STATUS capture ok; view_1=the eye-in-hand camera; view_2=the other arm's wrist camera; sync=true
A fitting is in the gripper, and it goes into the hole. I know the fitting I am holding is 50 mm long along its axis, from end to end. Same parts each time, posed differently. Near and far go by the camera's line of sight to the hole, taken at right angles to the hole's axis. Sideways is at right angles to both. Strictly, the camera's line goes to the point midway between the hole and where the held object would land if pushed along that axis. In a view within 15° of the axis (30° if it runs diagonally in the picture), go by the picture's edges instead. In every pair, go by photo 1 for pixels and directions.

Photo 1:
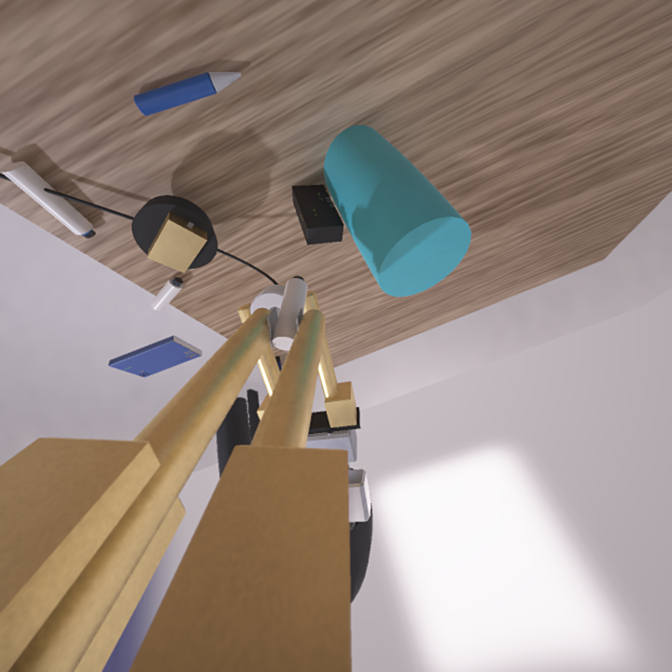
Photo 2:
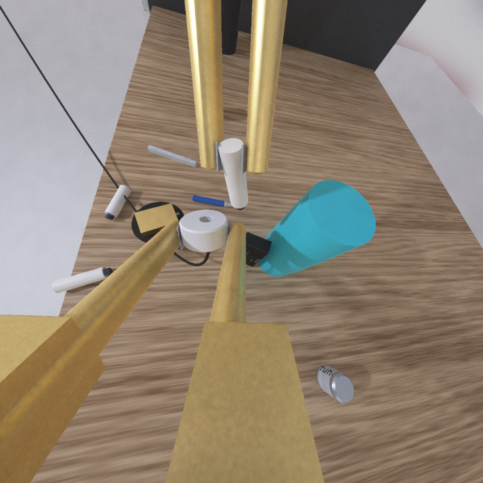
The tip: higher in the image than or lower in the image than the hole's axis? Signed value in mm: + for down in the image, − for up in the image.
-24.5

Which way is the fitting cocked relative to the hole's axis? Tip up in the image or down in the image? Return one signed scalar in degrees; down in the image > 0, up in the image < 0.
-26.1
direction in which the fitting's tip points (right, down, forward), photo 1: [0.05, -0.82, 0.57]

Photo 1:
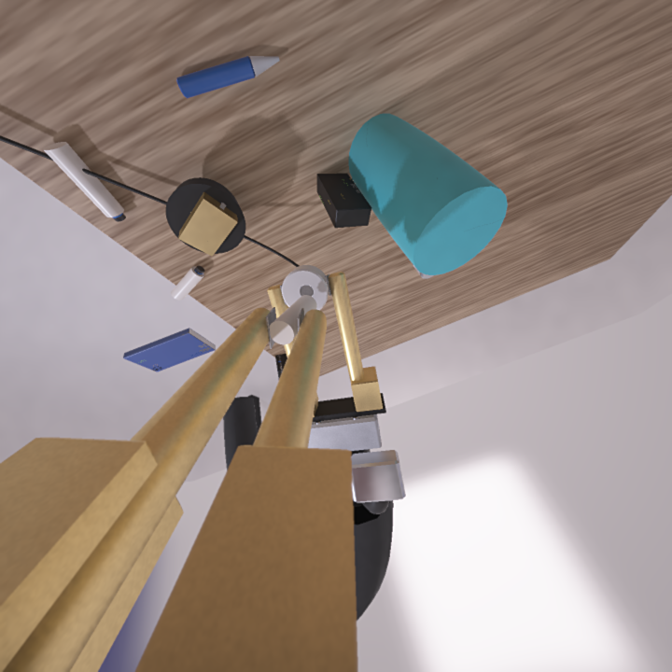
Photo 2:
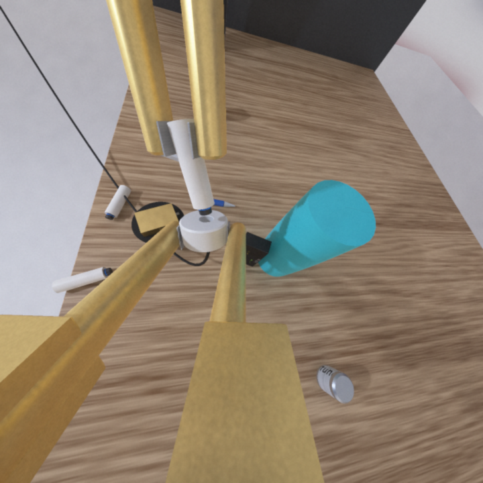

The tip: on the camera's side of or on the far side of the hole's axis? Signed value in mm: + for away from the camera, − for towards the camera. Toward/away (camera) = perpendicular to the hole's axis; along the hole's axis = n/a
3.6

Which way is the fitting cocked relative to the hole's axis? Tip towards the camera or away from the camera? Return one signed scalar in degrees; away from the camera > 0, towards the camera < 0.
-4.3

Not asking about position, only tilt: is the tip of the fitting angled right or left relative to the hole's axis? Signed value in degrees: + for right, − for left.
8.4
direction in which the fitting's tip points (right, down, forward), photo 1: [0.19, -0.45, 0.87]

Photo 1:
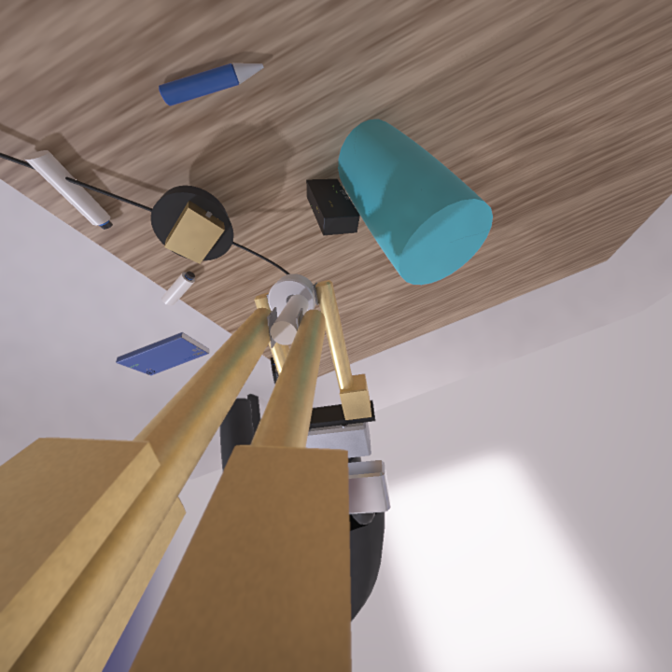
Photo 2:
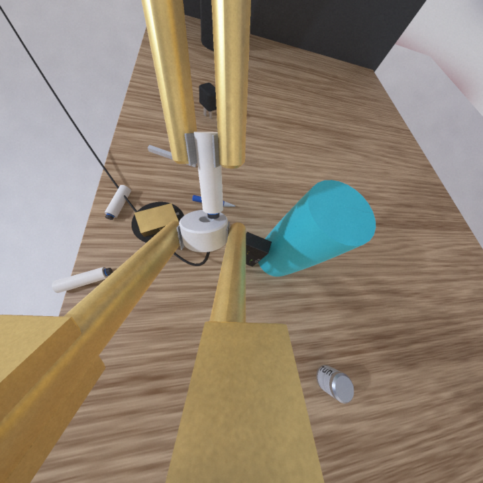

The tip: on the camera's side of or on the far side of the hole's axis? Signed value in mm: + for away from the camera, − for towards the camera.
-3.5

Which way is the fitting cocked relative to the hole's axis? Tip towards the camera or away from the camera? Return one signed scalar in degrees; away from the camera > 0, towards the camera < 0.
0.0

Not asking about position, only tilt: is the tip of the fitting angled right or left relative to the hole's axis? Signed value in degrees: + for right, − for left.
0.0
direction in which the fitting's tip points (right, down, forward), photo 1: [0.03, -0.46, 0.89]
